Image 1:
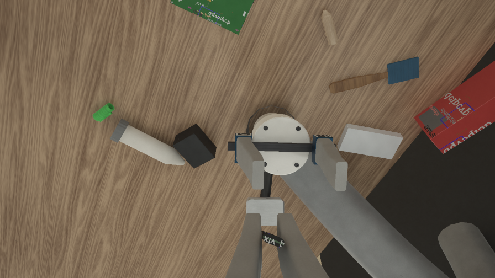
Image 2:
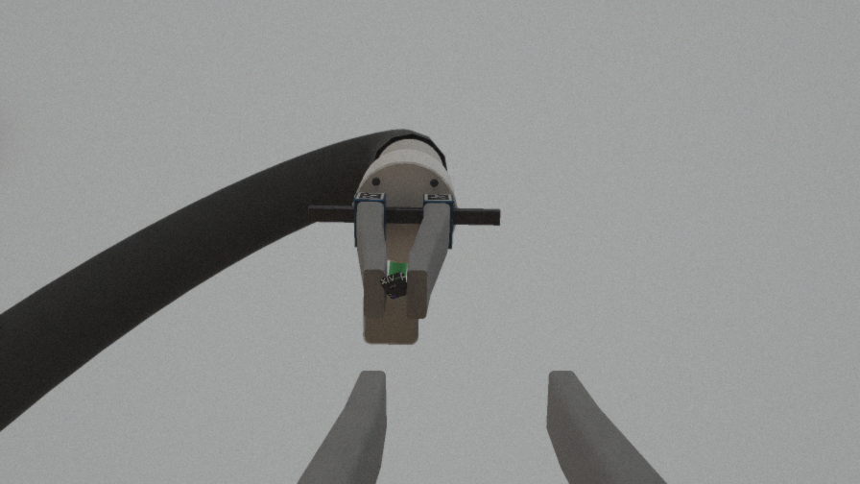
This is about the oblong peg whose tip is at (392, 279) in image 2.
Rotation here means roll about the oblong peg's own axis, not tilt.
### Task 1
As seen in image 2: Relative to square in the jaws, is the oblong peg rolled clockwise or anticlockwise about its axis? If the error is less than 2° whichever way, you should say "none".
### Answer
anticlockwise
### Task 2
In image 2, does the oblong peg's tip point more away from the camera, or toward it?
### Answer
toward
